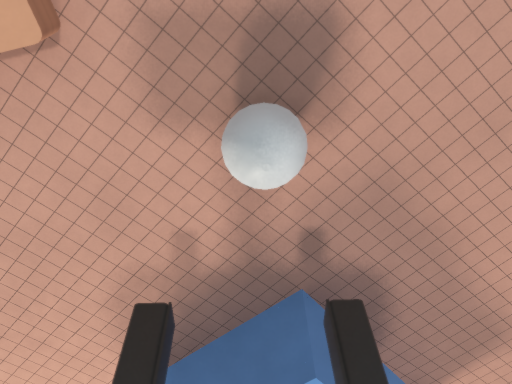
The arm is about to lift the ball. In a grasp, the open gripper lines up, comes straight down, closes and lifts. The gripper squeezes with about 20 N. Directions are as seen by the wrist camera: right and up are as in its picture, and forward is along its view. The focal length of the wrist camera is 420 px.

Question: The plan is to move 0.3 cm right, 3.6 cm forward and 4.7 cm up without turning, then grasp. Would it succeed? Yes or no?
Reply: Yes

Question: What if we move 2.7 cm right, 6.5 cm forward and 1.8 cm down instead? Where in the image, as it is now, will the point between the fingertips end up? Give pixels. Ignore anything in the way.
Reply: (312, 312)

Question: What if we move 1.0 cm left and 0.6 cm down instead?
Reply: (215, 332)

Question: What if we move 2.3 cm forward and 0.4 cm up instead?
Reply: (250, 281)
